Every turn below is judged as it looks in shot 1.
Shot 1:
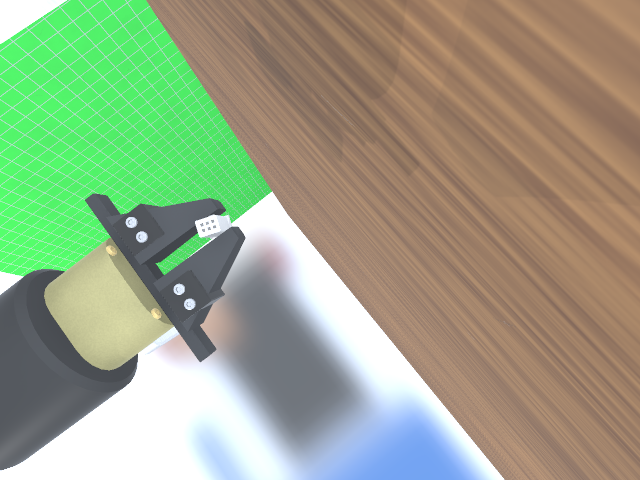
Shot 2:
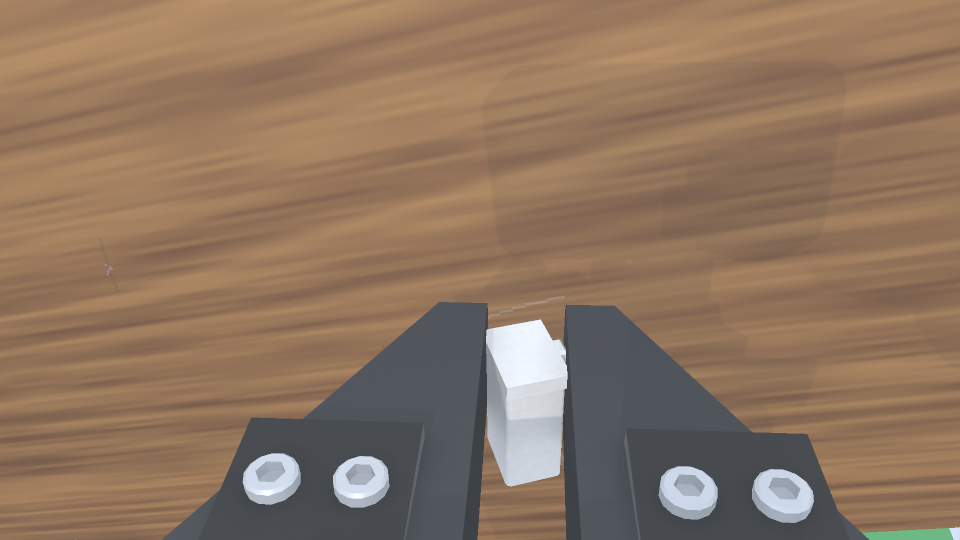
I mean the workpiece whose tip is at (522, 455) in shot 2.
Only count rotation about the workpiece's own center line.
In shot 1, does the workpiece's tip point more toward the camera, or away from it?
toward

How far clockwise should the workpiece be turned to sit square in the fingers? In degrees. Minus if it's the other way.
-19
